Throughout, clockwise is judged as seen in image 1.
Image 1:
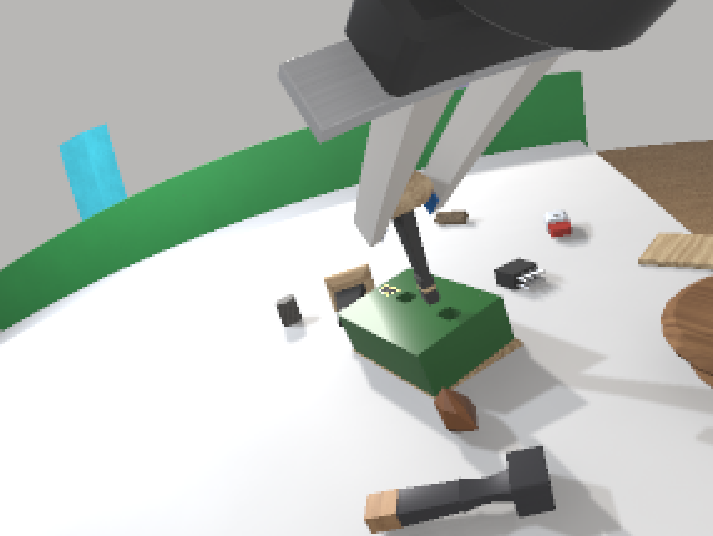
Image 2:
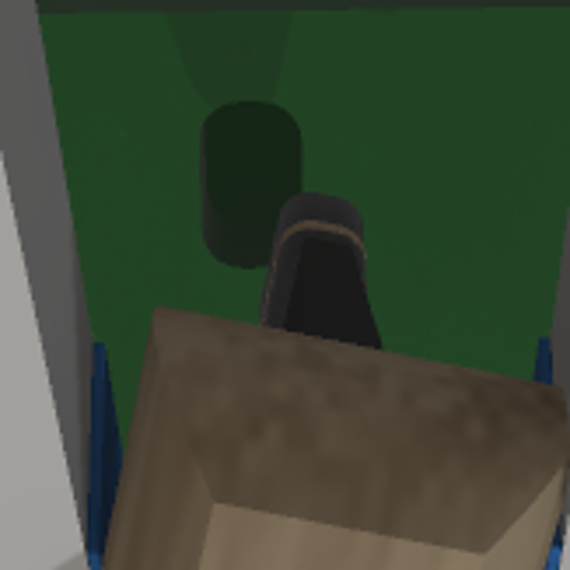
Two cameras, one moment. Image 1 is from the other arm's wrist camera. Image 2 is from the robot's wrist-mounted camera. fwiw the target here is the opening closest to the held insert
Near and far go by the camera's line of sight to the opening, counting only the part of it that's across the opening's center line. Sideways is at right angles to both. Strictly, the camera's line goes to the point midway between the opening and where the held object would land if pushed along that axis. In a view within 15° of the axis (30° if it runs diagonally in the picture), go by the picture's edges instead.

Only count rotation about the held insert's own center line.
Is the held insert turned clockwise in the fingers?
Yes
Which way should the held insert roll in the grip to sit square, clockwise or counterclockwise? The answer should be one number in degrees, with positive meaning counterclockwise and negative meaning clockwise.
+13
